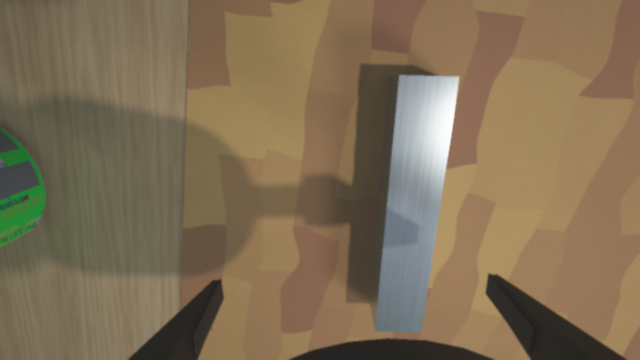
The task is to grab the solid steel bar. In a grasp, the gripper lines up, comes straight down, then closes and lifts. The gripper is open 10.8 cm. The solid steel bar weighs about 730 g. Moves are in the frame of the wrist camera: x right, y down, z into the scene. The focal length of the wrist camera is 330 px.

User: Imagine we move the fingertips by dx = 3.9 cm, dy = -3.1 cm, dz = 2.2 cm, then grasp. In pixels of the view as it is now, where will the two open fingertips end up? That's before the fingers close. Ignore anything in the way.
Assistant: (317, 209) and (544, 203)

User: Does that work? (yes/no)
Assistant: no

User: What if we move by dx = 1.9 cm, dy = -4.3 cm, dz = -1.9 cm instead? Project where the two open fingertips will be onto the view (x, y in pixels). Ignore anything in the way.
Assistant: (260, 185) and (568, 177)

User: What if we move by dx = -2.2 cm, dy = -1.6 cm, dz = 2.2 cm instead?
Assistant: (189, 241) and (416, 235)

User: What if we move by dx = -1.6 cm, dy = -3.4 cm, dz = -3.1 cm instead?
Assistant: (145, 214) and (487, 206)

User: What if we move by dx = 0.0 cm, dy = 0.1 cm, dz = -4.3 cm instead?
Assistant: (178, 342) and (564, 335)

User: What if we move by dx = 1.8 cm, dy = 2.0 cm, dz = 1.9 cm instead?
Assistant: (272, 318) and (504, 314)

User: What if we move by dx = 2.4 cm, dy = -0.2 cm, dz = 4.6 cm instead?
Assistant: (290, 257) and (486, 252)
